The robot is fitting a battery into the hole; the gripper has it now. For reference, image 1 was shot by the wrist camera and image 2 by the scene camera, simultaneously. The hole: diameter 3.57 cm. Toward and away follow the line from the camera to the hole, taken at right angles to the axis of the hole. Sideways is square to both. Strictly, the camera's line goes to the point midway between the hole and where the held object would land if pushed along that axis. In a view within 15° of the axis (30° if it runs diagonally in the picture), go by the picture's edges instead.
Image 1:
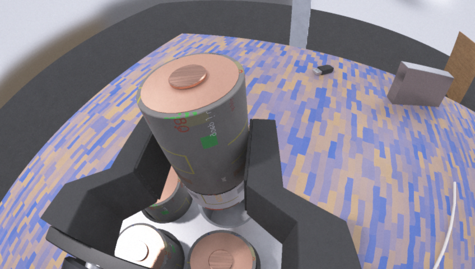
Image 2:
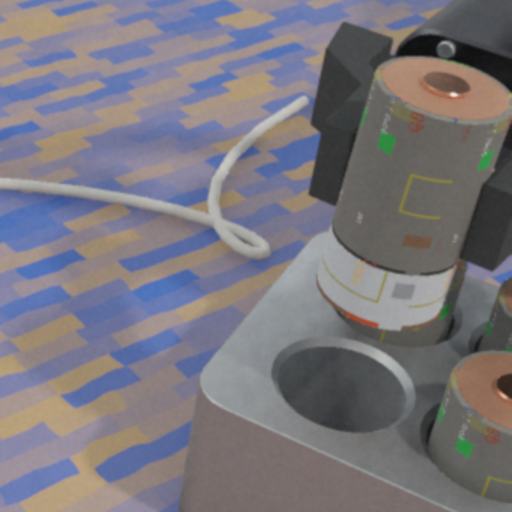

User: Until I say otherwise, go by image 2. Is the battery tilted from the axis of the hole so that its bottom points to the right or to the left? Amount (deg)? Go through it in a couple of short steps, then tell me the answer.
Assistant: Bottom at (377, 291)
50 mm back along its center line: (431, 128)
If it were straight, that would be at (421, 128)
The difference has a component of 10.3 px to the right
At about 4.3 px/mm, that's 10.3 / 4.3 = 2.4 mm
Its rear end leans asin(2.4 / 50) = 3° that way, so its bottom points to the left
Answer: 3° left
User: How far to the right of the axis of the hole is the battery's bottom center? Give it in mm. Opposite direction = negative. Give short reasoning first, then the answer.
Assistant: Bottom at (377, 291), hole at (342, 382)
Gap along the axis ≈ 30.6 mm
Pushed straight in, it lands at (354, 378)
Its miss has a component of 10.1 px to the right
Scale that way ≈ 3.71 px/mm
Offset = 10.1 / 3.71 = 2.7 mm
Answer: 2.7
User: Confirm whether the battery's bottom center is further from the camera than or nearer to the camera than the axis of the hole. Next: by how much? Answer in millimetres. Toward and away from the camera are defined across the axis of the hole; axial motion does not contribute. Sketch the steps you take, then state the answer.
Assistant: Image 2: bottom at (377, 291), hole at (342, 382)
Image 1: bottom at (219, 180), hole at (228, 199)
Let g be the gap along the axis, d the offset away from image 2's camera, and s the offset to the right in image 2
s ≈ 2.7 mm
In image 2 it looks 25.6 mm out along the axis: 0.77 g + 0.64 d = 25.6
In image 1 it looks 10.3 mm out along the axis: 0.43 g - 0.9 d = 10.3
Solving: g = 30.6 mm, d = 3.2 mm
Answer: 3.2 mm further
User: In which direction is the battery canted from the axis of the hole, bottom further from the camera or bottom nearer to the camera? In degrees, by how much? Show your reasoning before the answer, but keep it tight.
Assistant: If it were straight, the battery would be seen about 55° from end-on
It's seen about 56° from end-on
Its rear end leans 56 - 55 = 1° further from the camera, so its bottom points nearer to the camera
Answer: 1° nearer
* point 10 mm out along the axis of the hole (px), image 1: (226, 192)
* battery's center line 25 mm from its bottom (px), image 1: (209, 151)
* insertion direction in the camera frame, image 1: [0.04, 0.68, 0.73]
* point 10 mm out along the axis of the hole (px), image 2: (349, 355)
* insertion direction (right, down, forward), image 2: [-0.05, 0.81, 0.59]
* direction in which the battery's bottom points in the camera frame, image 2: [-0.11, 0.81, 0.58]
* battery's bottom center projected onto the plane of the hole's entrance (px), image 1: (224, 204)
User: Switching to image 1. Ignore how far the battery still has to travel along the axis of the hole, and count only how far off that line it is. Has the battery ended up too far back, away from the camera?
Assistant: No
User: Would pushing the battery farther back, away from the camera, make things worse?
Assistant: No
